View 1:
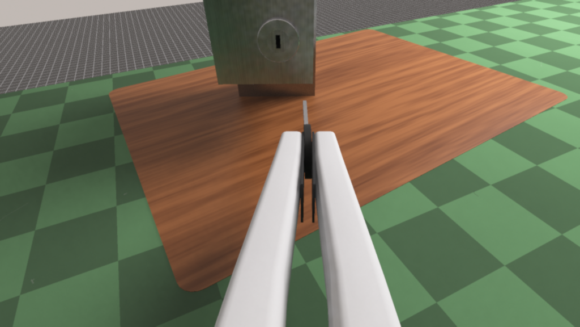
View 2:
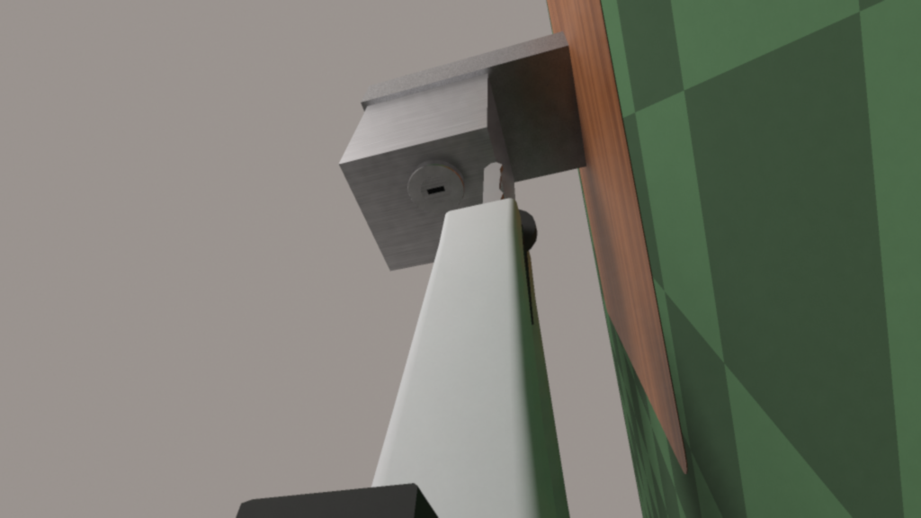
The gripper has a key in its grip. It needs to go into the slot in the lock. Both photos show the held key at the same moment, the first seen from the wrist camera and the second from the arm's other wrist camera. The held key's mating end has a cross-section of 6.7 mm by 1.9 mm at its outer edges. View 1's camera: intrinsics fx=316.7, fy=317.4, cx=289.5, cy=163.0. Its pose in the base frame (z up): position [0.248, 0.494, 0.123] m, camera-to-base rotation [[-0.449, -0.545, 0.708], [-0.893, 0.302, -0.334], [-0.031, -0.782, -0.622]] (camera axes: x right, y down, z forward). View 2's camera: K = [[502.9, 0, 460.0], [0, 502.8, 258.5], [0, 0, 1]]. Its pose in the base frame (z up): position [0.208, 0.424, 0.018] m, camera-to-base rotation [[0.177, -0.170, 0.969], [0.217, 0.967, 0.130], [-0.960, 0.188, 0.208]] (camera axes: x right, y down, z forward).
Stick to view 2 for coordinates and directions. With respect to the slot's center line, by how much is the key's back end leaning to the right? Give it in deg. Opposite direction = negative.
-1

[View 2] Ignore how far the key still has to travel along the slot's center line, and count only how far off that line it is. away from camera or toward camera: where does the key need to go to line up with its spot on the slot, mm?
away from camera, 23.7 mm

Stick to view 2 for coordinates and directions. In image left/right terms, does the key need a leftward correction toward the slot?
Yes

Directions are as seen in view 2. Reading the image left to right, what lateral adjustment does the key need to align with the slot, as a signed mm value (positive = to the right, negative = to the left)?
-21.3 mm

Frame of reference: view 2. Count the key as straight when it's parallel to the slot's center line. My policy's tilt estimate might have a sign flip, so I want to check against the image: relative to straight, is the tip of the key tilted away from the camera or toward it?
The tip is tilted away from the camera.

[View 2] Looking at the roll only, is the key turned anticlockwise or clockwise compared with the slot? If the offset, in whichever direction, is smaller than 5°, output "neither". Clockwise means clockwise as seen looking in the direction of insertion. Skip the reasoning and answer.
neither
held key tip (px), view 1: [304, 103]
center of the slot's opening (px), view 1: [278, 41]
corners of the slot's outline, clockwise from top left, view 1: [275, 35], [280, 34], [280, 48], [276, 48]
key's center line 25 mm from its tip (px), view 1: [306, 127]
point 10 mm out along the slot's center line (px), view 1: [276, 47]
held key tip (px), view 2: [494, 165]
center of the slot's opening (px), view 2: [436, 190]
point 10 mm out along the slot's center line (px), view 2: [433, 203]
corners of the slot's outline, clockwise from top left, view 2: [426, 189], [443, 185], [445, 190], [428, 194]
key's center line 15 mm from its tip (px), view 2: [494, 185]
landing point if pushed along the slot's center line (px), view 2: [493, 141]
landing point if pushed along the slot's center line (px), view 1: [304, 88]

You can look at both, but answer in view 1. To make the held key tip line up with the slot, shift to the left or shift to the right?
left

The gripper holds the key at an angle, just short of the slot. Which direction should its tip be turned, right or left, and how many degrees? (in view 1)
Right, 2 degrees

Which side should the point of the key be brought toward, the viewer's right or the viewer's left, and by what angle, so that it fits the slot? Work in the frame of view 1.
The viewer's right, 2°
